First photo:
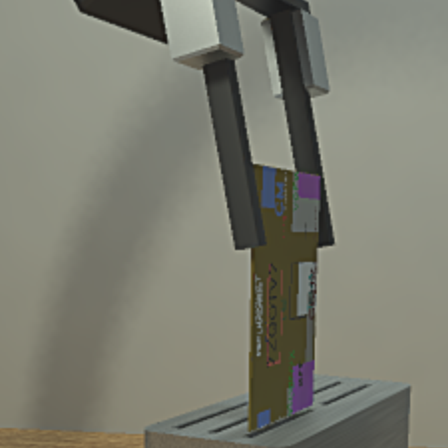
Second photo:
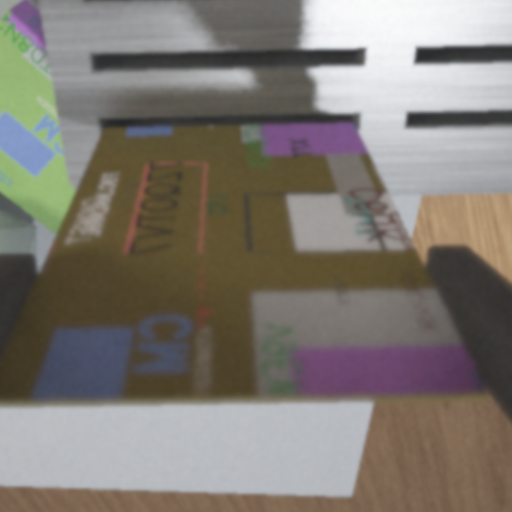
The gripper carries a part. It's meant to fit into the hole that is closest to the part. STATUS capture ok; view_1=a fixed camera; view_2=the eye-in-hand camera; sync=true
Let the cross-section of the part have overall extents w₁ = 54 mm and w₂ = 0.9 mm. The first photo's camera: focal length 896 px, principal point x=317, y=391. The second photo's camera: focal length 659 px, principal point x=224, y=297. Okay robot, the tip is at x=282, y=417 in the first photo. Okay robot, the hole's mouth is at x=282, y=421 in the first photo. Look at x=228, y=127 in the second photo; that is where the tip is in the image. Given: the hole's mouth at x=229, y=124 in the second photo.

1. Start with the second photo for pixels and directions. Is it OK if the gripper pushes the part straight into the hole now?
Yes. It's lined up and straight, so push it straight in.
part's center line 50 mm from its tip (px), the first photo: x=286, y=276
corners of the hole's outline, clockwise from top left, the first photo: x=242, y=436, x=308, y=408, x=316, y=409, x=251, y=437
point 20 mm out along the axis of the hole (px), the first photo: x=283, y=366
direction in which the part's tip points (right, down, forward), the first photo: [-0.03, 0.98, 0.17]
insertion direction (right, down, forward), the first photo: [-0.03, 0.98, 0.17]
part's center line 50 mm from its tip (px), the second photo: x=230, y=239
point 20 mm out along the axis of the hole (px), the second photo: x=230, y=159
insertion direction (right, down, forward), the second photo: [0.00, -0.55, 0.83]
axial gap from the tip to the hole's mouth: 1.6 mm
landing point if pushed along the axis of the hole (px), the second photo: x=228, y=124
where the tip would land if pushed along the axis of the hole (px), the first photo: x=282, y=421
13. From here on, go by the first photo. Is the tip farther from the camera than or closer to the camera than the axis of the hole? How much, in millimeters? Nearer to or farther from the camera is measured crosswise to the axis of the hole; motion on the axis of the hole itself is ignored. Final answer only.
closer, 0.2 mm
